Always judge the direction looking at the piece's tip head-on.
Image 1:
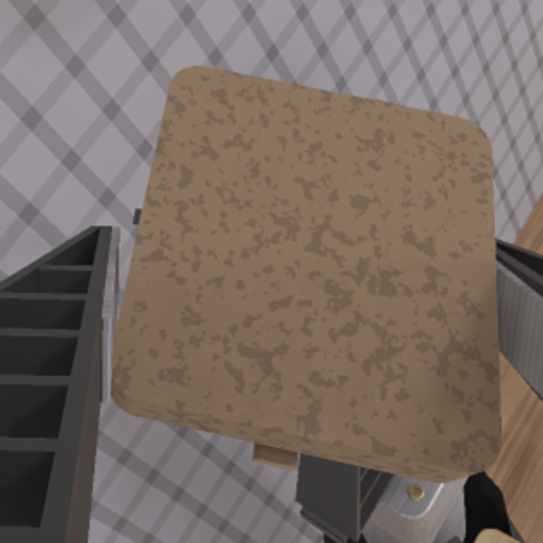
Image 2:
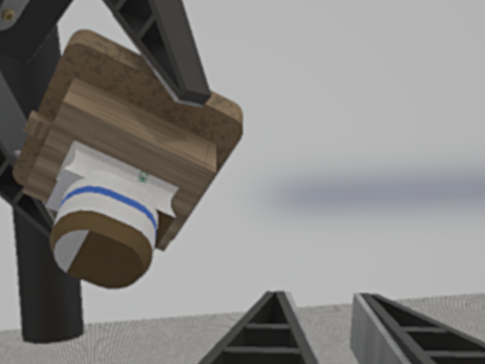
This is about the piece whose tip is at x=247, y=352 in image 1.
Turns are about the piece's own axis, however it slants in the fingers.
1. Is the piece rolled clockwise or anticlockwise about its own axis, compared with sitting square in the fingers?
Anticlockwise
